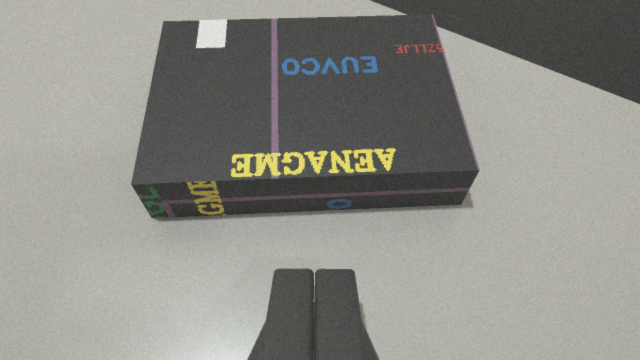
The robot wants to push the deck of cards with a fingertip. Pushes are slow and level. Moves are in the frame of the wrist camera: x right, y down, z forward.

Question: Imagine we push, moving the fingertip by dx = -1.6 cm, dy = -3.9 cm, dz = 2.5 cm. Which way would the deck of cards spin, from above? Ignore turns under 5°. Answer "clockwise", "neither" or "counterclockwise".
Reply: clockwise

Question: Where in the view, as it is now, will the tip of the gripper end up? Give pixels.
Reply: [259, 142]

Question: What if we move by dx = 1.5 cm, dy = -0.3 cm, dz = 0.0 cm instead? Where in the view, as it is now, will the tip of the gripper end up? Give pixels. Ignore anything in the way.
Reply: [376, 286]

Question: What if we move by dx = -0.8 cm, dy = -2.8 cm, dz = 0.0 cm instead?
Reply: [278, 181]
